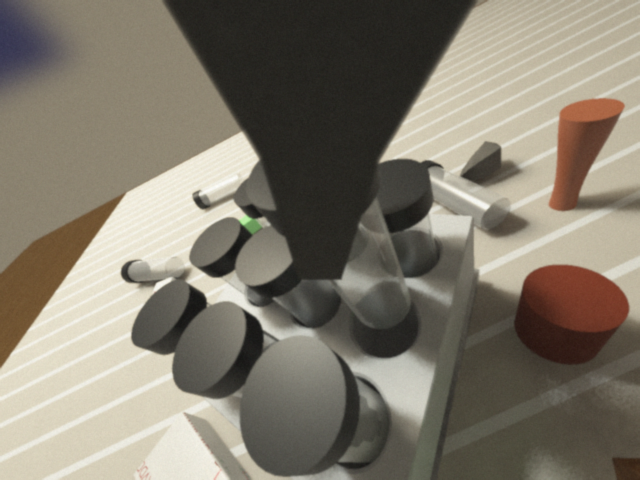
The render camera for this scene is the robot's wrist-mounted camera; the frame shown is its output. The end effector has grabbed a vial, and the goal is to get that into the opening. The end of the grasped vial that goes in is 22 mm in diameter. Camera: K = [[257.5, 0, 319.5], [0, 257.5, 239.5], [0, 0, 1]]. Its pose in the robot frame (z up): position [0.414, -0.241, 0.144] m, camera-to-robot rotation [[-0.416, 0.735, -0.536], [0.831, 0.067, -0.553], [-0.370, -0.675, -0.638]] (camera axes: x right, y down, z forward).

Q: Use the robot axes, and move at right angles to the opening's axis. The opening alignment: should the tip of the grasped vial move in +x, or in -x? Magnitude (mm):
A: 7.2 mm +x
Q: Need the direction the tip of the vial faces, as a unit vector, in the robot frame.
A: [-0.12, -0.03, -0.99]
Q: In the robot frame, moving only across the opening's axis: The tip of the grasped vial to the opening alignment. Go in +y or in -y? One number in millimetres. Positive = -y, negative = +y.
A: -2.2
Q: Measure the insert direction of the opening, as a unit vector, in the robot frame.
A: [-0.10, 0.01, -0.99]
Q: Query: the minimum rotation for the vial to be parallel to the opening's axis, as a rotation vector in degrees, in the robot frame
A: [2, -1, 0]
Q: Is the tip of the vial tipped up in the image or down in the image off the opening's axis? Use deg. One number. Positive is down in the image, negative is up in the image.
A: -2.0
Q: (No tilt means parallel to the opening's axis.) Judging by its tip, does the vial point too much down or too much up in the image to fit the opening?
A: up
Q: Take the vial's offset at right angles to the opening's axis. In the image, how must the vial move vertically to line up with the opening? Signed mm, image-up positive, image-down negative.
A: -7.5 mm
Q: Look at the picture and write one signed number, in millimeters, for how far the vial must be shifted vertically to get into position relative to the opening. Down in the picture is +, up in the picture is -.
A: +7.5 mm
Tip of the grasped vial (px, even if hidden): (381, 301)
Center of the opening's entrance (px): (383, 322)
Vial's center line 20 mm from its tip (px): (368, 277)
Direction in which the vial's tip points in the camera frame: [0.39, 0.58, 0.72]
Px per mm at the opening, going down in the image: 2.6
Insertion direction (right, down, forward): [0.42, 0.60, 0.69]
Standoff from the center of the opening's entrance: 1.9 mm
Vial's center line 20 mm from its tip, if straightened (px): (366, 275)
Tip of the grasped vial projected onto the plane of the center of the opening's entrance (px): (382, 303)
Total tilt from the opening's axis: 2.6 deg
